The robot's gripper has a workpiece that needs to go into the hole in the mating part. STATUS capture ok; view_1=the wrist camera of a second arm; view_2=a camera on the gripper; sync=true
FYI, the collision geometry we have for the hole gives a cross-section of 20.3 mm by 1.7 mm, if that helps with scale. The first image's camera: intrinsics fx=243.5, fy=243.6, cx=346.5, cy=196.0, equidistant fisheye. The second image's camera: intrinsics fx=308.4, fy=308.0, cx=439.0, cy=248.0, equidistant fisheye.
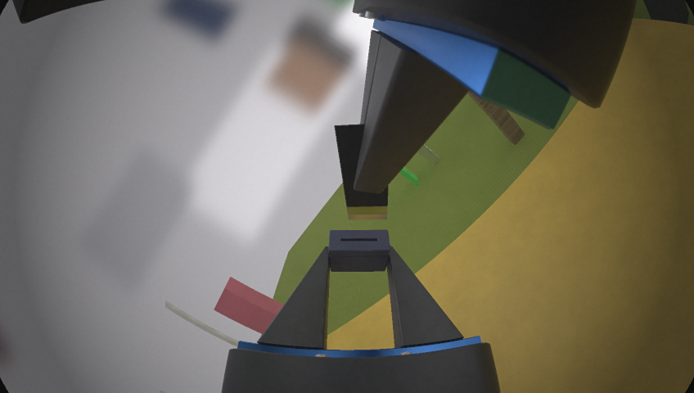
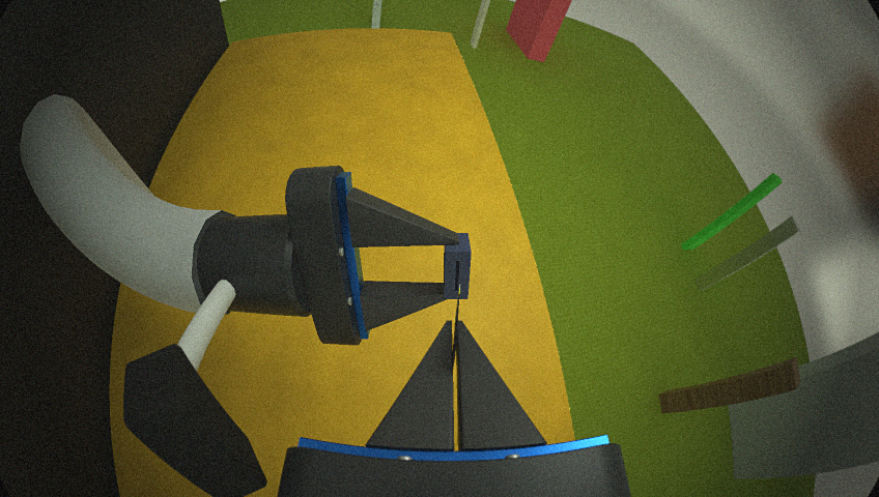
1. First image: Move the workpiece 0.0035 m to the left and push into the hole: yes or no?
No. Swing the workpiece's back end 5.1° to the right and 5.3° further from the camera, pivoting on its leading end. Roll it 3.8° anticlockwise, as seen from its back end. Then make that move, and slide it straight in.

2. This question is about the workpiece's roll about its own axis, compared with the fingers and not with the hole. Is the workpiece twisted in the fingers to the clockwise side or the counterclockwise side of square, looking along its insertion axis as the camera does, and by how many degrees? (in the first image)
the clockwise side, 4.1 degrees

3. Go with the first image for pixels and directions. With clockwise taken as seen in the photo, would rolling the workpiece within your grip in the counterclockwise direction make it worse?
No

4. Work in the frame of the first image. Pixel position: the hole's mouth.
(359, 239)

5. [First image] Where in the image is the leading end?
(367, 219)

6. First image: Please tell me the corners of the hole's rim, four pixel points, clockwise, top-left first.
(340, 238), (377, 238), (378, 240), (340, 240)

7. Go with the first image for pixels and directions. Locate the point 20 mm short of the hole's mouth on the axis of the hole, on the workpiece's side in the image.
(360, 214)

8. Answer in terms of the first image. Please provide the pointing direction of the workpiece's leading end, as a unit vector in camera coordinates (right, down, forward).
[0.10, 0.67, 0.73]

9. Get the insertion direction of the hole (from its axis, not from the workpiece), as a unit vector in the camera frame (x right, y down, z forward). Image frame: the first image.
[0.00, 0.74, 0.68]

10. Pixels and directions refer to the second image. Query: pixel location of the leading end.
(457, 299)

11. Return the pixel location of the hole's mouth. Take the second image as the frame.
(456, 276)

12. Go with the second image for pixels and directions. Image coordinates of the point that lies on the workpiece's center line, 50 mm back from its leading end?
(452, 366)

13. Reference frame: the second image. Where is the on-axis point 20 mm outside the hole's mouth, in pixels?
(458, 298)

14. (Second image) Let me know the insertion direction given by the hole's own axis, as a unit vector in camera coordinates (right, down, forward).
[0.01, -0.48, 0.88]

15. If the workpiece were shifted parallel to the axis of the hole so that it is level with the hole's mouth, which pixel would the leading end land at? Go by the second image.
(456, 281)

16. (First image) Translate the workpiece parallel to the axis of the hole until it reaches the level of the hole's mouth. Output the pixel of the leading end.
(365, 239)
